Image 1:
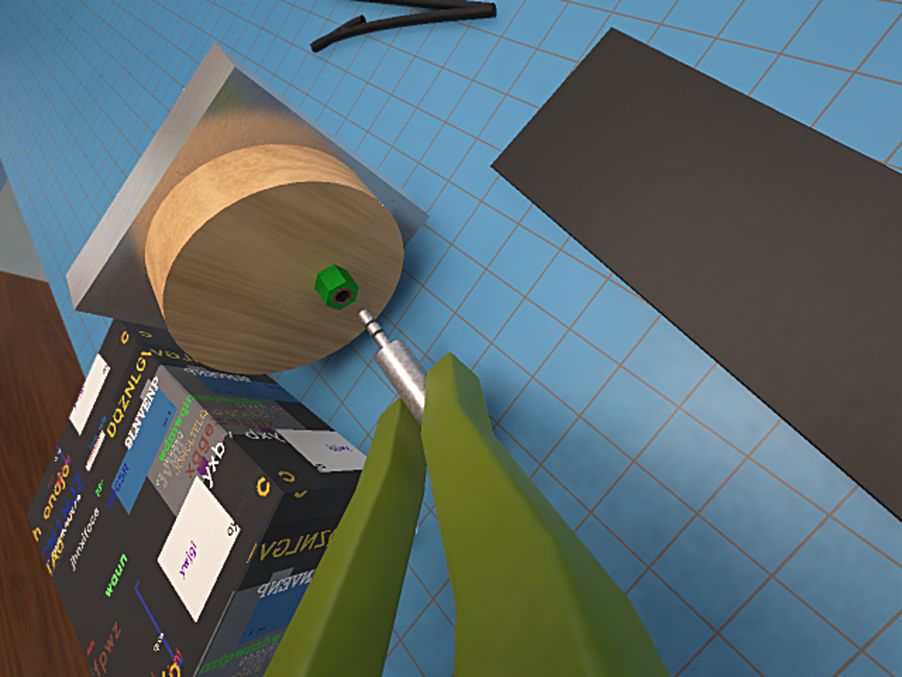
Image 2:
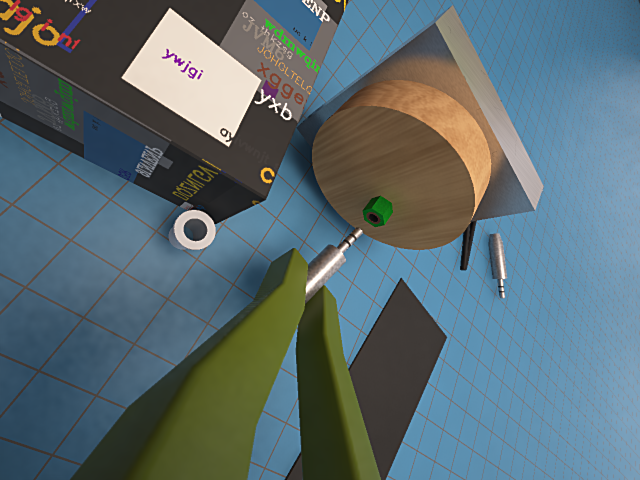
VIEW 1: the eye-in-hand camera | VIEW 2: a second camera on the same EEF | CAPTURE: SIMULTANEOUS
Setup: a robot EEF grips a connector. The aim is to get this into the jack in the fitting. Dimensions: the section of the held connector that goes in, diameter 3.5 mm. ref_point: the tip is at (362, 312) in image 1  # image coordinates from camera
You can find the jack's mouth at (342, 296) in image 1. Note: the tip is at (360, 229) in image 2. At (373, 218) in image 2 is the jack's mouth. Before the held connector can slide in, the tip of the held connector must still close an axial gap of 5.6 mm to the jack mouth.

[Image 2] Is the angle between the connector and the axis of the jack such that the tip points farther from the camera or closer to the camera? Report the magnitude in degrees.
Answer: 7 deg closer
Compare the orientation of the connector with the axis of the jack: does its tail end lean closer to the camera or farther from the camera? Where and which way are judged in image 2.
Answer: Farther
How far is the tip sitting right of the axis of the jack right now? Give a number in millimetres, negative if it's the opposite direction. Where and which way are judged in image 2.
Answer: -1.5
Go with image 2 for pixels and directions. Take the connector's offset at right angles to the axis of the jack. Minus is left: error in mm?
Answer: -1.5 mm
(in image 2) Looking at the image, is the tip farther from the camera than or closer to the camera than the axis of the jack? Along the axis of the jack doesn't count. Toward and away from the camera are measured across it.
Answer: Farther
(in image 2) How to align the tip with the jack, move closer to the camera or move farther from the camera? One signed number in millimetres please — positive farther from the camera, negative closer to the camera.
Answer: -3.6
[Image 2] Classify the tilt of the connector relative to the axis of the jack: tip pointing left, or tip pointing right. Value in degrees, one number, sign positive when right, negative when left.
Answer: 8
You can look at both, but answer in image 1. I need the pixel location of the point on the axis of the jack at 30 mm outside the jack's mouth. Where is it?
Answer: (396, 375)
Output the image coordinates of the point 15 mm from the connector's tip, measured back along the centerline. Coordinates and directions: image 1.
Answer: (392, 353)
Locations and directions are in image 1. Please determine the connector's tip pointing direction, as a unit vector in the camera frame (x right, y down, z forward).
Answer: [-0.58, -0.75, 0.31]
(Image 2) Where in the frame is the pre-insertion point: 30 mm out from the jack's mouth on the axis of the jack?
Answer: (333, 275)
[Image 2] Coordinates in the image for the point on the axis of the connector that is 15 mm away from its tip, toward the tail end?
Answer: (334, 255)
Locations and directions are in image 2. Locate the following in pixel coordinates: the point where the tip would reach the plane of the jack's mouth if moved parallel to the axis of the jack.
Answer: (366, 220)
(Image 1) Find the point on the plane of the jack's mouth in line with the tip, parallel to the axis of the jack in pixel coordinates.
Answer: (353, 299)
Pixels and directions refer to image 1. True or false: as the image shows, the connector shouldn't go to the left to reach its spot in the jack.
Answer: False
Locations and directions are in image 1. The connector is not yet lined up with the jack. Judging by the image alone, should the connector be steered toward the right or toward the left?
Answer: Toward the left
